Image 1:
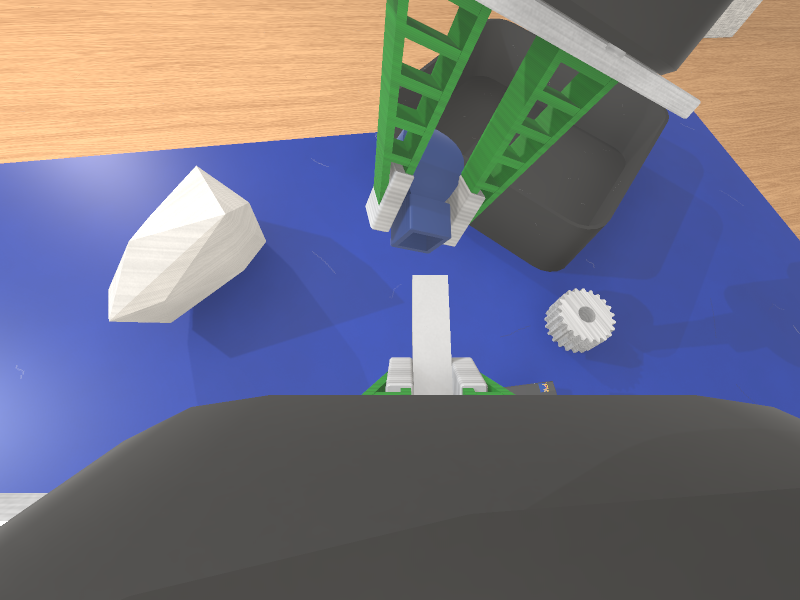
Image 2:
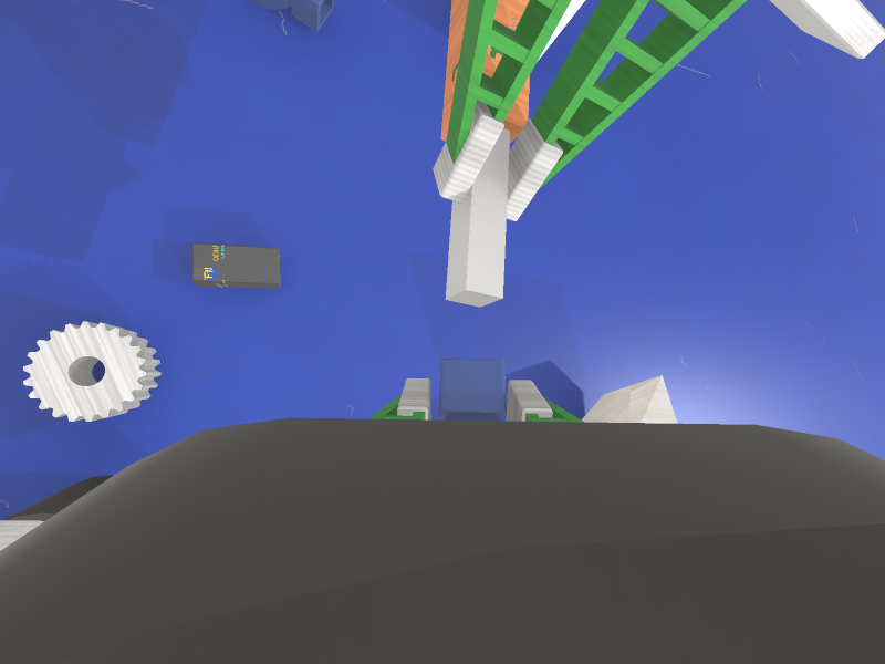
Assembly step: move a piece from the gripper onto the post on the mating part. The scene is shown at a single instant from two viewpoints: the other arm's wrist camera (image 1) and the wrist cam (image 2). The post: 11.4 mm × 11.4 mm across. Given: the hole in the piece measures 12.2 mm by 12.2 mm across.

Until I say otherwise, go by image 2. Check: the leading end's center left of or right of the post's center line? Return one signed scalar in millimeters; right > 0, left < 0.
0.2
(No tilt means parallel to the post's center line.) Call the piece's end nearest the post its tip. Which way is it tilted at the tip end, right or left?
left
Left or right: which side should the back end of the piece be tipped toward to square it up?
Left
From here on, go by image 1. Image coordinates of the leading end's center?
(420, 242)
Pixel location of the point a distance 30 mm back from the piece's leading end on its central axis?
(419, 169)
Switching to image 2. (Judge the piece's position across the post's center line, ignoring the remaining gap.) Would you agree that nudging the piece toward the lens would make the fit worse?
No
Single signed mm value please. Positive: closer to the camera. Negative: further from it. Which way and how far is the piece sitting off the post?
-4.9
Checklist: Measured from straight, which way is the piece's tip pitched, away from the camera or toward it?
The tip is pitched 5° away from the camera.
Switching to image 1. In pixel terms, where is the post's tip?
(429, 282)
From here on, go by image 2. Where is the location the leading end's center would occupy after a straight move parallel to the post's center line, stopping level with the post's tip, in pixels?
(473, 304)
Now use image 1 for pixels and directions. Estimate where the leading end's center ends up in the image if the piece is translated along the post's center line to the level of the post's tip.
(421, 287)
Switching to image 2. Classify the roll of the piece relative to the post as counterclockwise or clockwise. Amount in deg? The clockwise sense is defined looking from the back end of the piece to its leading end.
Counterclockwise, 27°
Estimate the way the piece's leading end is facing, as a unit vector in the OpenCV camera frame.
[0.01, -0.96, 0.29]
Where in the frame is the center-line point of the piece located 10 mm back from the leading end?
(470, 402)
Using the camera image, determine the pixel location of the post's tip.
(473, 299)
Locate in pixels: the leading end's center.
(470, 366)
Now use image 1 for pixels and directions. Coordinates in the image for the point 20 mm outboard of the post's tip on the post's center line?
(427, 230)
